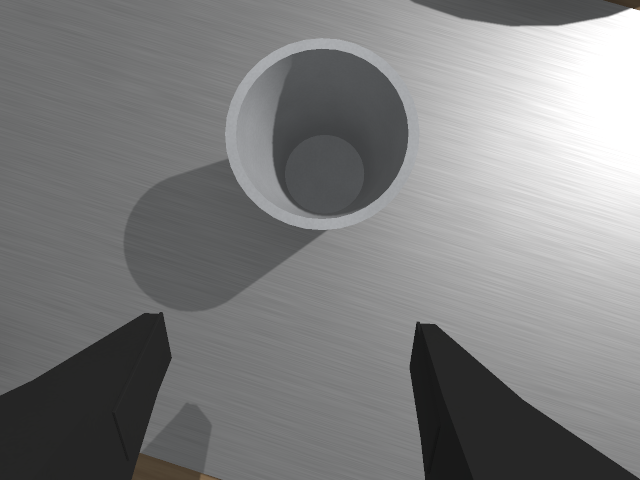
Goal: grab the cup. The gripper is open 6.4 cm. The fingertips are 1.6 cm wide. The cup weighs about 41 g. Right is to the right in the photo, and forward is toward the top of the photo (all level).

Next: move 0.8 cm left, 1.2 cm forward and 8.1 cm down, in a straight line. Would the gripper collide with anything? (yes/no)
no

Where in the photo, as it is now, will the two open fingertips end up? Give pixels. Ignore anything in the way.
(212, 281) and (361, 287)
